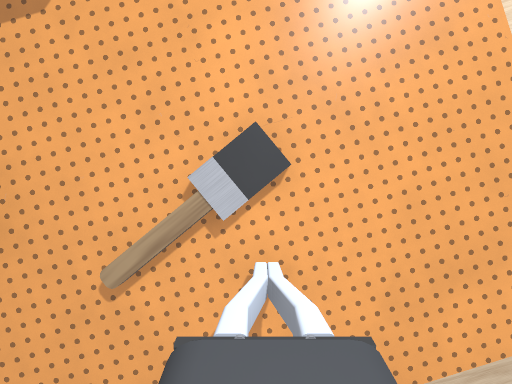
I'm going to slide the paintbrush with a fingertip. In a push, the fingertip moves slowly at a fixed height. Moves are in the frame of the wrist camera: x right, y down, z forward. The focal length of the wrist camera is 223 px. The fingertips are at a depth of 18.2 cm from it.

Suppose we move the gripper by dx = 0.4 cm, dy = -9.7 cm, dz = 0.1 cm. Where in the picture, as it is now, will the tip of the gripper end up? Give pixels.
(271, 154)

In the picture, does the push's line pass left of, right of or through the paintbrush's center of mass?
Right of it

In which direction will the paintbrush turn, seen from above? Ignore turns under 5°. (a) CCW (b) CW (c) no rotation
a

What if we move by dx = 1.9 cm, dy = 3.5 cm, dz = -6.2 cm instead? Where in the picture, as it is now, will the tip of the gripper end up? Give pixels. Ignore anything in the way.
(306, 379)

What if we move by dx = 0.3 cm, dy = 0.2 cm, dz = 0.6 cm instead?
(269, 272)
